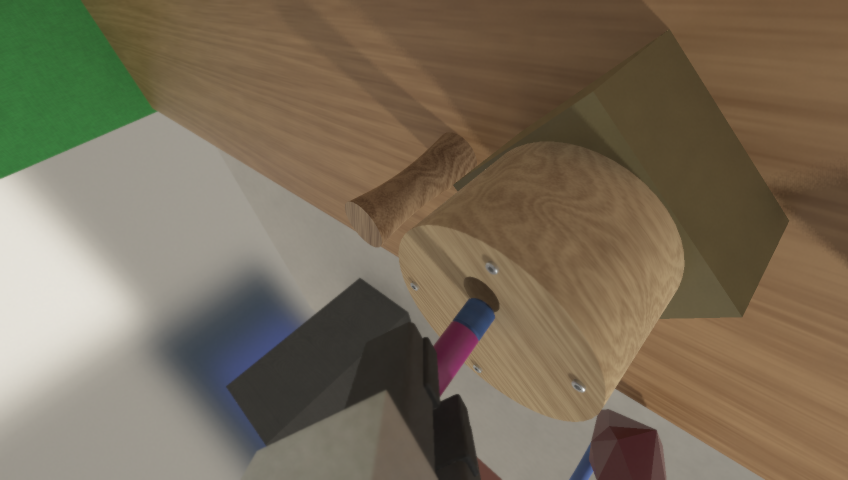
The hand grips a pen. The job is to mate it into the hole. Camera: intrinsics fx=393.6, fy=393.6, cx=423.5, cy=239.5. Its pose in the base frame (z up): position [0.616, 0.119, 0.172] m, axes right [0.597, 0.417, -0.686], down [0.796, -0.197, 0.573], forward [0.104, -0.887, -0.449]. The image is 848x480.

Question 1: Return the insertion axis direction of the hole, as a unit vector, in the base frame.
[0.00, 0.00, -1.00]
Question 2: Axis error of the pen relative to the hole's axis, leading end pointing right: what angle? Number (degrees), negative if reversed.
-7
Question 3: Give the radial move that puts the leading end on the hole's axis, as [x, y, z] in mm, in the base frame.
[-4.4, 2.7, 0.0]
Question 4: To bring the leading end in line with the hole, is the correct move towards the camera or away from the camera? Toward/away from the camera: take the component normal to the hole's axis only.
towards
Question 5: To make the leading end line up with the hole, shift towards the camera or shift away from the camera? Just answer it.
towards
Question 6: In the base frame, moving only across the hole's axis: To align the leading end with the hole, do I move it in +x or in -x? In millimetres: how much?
-x, 4.4 mm
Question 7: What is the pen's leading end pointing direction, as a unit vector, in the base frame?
[-0.13, 0.01, -0.99]
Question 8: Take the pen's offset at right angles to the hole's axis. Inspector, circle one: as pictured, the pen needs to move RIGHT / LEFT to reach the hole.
Left
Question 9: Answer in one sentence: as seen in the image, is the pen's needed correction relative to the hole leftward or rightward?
Its needed correction is leftward.
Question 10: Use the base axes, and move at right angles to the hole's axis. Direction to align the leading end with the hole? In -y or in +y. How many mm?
+y, 2.7 mm
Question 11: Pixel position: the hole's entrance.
[481, 294]
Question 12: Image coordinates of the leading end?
[482, 307]
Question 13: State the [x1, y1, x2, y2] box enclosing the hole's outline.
[463, 276, 499, 312]
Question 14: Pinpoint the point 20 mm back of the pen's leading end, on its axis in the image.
[447, 355]
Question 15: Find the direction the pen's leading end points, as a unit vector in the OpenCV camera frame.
[0.61, -0.67, 0.42]
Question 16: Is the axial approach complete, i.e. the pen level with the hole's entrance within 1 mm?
yes
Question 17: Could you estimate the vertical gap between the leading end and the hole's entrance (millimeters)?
0.7 mm
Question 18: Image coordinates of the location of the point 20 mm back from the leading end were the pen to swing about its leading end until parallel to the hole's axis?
[442, 349]
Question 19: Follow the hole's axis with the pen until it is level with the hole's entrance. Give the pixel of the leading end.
[484, 305]
